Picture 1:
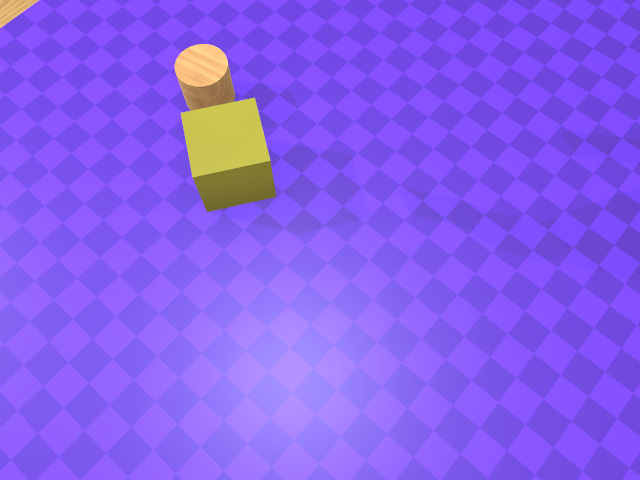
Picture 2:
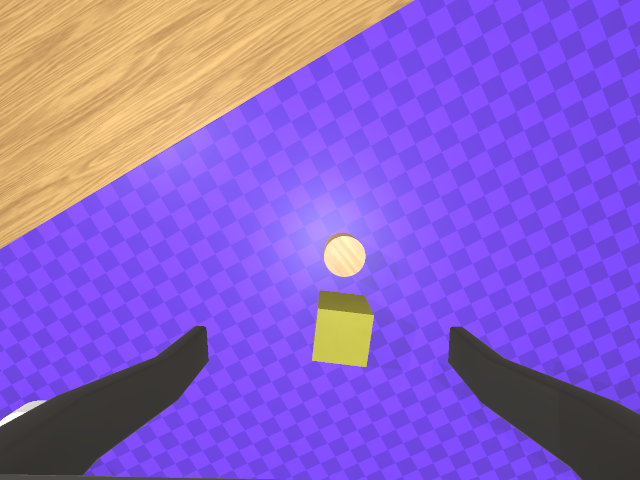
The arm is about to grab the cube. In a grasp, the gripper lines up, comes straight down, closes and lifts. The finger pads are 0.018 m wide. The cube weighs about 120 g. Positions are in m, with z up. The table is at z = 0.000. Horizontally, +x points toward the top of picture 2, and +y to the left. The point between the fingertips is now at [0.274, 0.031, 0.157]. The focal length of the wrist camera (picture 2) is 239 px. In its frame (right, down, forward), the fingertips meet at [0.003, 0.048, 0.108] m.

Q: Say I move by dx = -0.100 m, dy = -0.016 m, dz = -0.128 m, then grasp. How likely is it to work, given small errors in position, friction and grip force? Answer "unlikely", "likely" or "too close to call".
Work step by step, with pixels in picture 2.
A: Open fingertips: [288, 367] and [394, 368]
Their height above the table: 0.030 m
Way in: clear.
Between the pads: nothing. They close 0.007 m to the side of it.
Answer: unlikely

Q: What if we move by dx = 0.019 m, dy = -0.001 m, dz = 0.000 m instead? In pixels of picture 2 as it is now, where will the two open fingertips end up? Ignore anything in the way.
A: [206, 304] and [453, 303]

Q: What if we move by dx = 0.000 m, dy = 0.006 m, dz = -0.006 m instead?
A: [202, 338] and [430, 338]
